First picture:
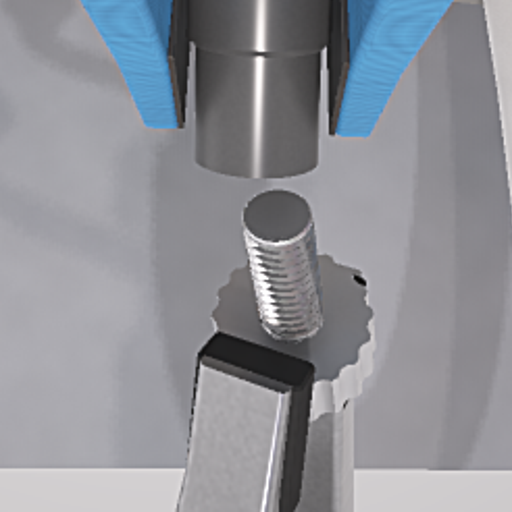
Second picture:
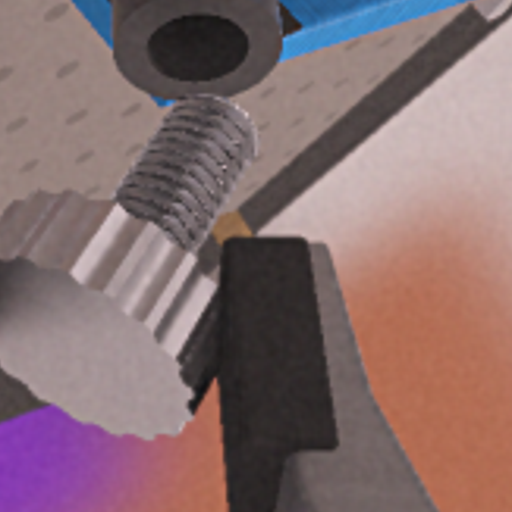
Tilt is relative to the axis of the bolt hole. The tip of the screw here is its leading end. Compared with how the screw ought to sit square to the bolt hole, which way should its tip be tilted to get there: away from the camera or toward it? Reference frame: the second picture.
Toward it
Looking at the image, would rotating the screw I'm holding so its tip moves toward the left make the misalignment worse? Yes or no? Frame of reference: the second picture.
No
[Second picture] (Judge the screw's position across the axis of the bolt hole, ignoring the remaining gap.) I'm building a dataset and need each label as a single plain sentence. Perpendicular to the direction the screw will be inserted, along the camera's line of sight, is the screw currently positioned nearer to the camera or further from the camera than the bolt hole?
It is positioned further from the camera.
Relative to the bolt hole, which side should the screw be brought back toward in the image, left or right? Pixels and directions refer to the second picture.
Left
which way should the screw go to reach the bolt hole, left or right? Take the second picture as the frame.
left
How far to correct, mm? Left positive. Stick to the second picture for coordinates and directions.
1.7 mm
